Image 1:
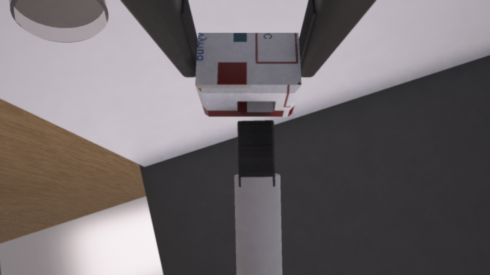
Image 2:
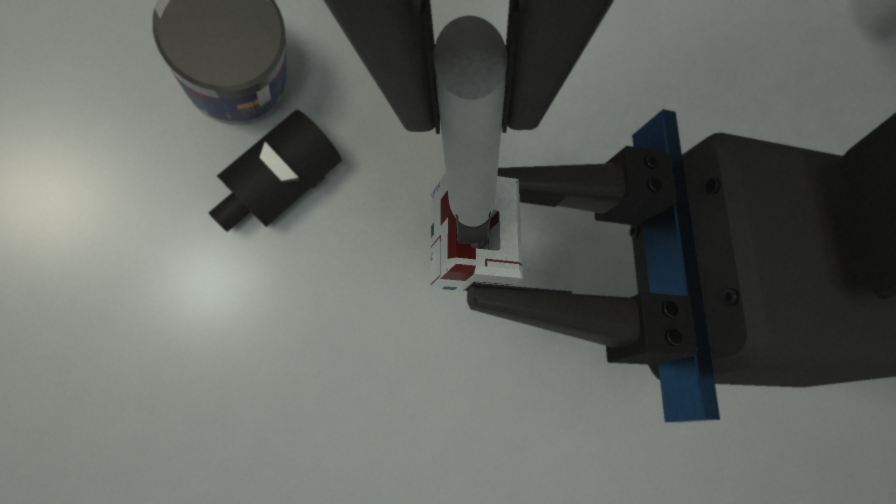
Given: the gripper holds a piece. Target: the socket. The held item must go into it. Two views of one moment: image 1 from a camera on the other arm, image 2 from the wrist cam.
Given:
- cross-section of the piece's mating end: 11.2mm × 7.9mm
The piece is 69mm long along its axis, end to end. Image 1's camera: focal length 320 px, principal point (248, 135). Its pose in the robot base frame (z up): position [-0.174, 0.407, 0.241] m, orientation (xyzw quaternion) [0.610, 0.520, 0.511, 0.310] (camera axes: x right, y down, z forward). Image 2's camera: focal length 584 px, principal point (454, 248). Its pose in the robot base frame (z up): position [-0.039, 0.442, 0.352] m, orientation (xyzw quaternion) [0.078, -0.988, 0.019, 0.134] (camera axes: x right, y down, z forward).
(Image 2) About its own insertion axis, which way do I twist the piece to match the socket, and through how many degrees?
Clockwise, through 4 degrees.

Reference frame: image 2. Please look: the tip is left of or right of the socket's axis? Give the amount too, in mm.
left, 5 mm

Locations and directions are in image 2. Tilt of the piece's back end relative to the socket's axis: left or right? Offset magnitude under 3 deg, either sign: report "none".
left

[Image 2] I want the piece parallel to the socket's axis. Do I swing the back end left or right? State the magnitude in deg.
right, 19 deg

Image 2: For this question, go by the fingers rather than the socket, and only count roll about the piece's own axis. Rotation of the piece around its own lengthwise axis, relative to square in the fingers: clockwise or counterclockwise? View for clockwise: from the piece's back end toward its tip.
counterclockwise

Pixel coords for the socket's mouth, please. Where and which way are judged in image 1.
(256, 106)

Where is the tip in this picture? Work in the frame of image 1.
(255, 120)

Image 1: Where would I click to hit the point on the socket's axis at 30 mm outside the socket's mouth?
(256, 208)

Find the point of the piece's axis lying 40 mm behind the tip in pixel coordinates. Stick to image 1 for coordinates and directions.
(258, 247)

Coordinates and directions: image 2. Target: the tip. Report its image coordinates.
(472, 223)

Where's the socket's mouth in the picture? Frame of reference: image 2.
(485, 228)

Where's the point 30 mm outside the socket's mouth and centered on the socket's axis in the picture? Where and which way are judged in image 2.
(533, 181)

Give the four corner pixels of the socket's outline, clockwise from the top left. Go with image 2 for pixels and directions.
(470, 206), (499, 210), (500, 251), (470, 247)

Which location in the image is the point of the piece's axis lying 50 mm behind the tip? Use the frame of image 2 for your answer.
(471, 123)

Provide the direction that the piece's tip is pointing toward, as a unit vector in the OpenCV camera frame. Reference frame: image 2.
[0.03, 0.31, 0.95]

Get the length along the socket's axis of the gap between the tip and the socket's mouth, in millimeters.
3 mm

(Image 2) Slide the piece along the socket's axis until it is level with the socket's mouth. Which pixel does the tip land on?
(468, 227)

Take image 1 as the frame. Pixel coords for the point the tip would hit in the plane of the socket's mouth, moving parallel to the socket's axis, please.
(255, 112)

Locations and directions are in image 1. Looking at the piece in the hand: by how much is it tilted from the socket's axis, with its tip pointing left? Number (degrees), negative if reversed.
+1

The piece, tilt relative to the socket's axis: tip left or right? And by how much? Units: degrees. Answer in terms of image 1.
left, 1 deg
